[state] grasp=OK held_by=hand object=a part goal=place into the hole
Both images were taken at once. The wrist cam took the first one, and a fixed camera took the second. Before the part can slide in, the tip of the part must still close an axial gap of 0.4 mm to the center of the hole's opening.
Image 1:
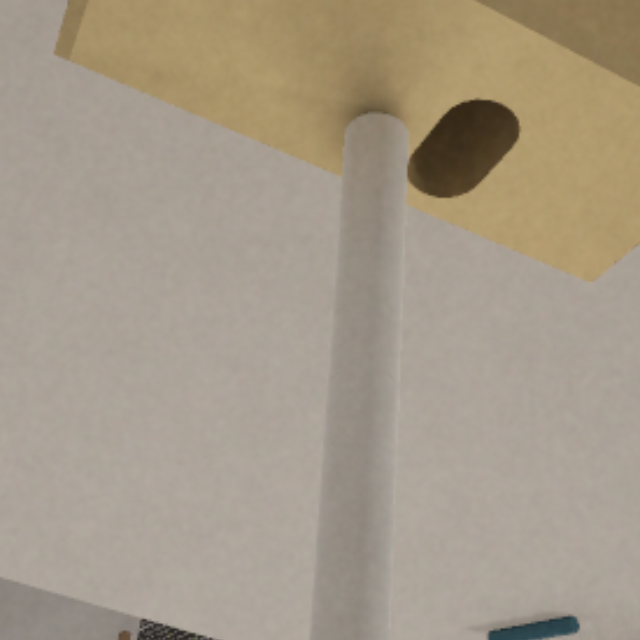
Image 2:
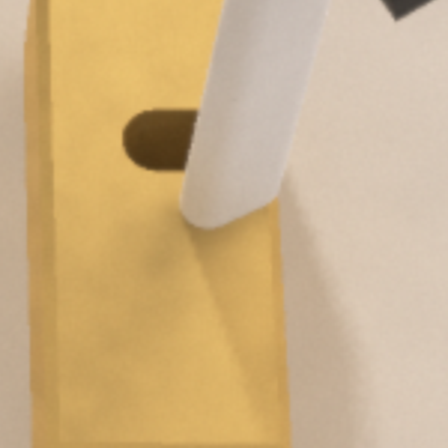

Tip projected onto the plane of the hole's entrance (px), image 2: (229, 194)
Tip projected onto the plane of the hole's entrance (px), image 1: (376, 156)
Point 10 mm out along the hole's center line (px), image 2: (189, 110)
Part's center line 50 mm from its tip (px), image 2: (270, 27)

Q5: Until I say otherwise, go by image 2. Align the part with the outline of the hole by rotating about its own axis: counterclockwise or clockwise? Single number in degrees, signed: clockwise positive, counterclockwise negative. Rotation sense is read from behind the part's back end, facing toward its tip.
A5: 28

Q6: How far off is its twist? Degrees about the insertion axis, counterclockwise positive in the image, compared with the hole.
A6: +28

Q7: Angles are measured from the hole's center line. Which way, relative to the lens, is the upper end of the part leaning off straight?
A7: Away from the lens

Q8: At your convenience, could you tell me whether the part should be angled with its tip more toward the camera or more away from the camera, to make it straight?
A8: Away
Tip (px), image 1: (376, 158)

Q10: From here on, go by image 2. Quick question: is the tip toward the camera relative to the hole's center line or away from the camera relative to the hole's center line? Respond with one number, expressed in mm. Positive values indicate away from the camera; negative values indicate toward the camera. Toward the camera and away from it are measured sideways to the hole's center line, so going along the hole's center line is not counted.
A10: -8

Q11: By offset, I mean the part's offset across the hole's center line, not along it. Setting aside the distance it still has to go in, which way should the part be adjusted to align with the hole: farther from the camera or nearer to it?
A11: Farther
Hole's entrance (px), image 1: (461, 151)
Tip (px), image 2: (229, 193)
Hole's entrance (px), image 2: (182, 140)
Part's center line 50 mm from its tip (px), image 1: (358, 482)
